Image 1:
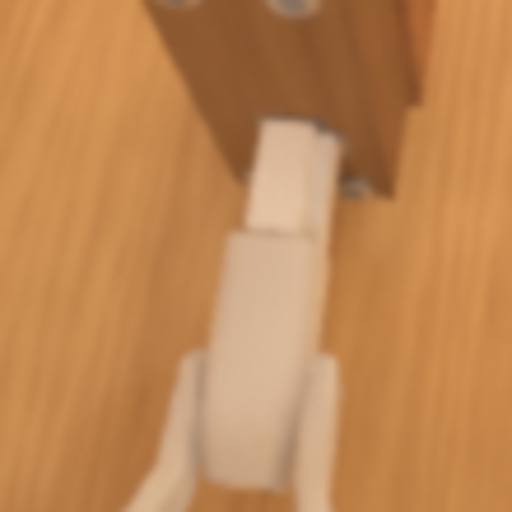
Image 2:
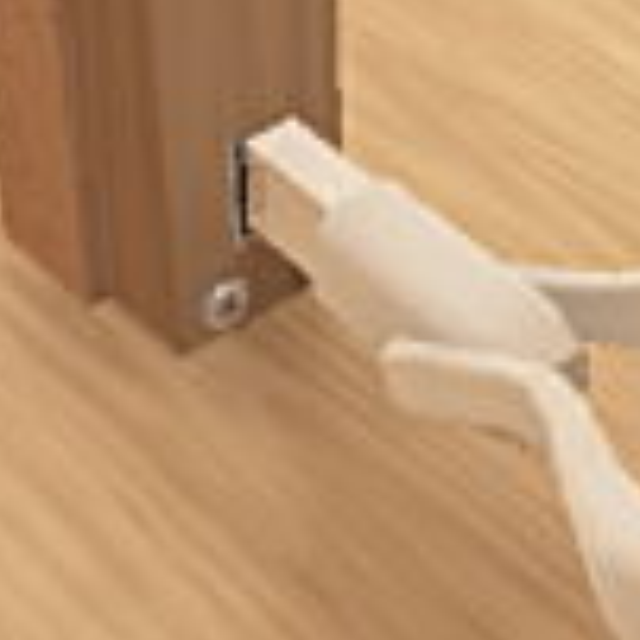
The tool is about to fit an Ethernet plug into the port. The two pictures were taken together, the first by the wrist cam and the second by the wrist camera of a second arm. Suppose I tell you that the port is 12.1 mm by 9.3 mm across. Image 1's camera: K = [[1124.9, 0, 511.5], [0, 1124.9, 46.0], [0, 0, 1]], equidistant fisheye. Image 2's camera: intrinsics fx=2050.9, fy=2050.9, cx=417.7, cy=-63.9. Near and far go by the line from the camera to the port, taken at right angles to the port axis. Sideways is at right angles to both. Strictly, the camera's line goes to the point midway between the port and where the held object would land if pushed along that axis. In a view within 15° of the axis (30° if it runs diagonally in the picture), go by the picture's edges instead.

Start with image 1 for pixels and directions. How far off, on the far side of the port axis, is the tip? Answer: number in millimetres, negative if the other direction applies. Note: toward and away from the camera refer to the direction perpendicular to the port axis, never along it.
-1.8
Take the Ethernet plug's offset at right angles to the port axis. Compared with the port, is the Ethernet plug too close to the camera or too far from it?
Too close
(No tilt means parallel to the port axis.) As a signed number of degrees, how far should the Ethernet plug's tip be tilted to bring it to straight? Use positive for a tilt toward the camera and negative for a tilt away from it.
-4°
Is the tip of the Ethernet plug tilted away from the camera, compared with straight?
No
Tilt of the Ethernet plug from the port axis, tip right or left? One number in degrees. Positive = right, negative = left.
-1
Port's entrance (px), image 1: [297, 139]
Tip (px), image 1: [297, 137]
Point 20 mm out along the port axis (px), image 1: [271, 281]
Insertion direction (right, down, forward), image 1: [0.09, -0.86, 0.50]
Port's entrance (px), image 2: [263, 181]
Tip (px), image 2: [267, 169]
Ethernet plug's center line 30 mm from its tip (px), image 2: [447, 314]
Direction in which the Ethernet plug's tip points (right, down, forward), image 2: [-0.66, -0.43, 0.62]
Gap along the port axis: 0.5 mm
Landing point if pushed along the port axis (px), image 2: [265, 167]
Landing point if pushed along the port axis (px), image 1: [297, 133]
